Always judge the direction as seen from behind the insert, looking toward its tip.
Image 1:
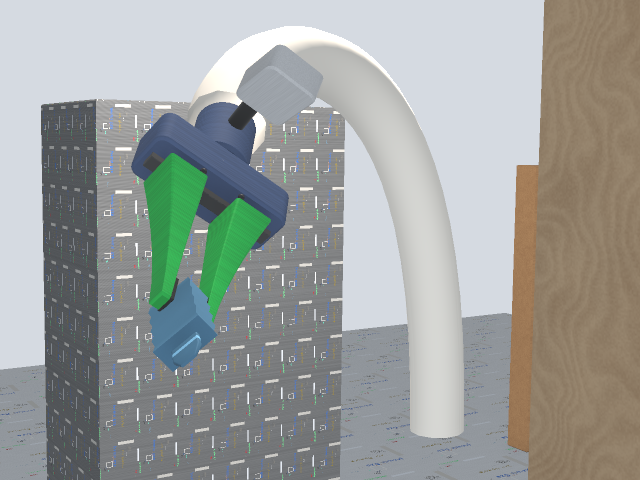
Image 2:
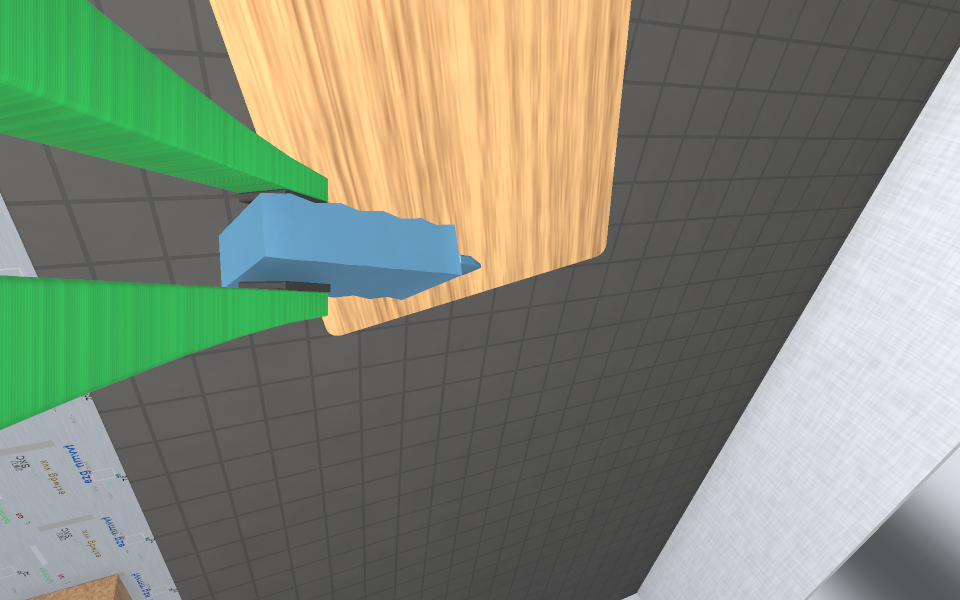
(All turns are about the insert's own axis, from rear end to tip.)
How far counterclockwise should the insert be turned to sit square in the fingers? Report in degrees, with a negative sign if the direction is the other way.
-13

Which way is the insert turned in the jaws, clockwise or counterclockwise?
Counterclockwise
